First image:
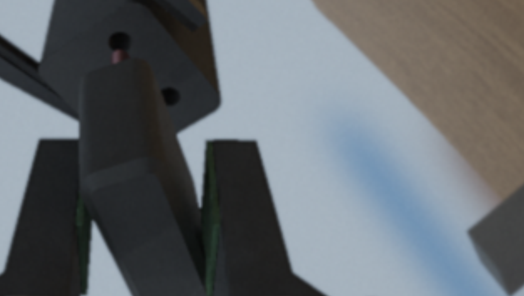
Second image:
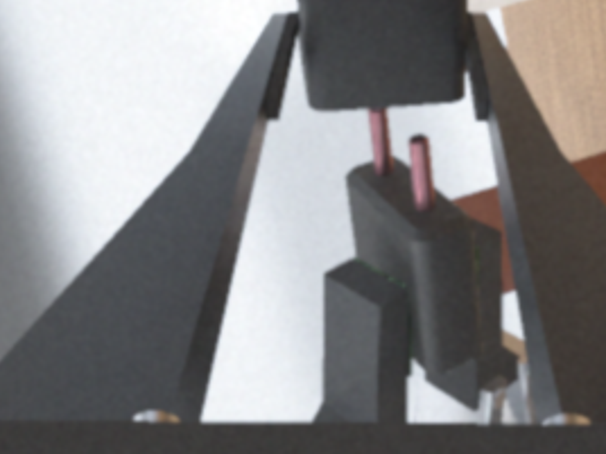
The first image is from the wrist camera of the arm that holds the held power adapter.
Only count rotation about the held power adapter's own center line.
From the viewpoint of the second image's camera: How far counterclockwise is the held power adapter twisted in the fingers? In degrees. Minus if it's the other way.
-19
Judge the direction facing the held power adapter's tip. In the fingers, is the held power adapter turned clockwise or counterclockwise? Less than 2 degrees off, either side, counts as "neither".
clockwise
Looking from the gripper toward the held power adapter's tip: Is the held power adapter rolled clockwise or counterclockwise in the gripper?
counterclockwise
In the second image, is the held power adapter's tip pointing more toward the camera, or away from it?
toward
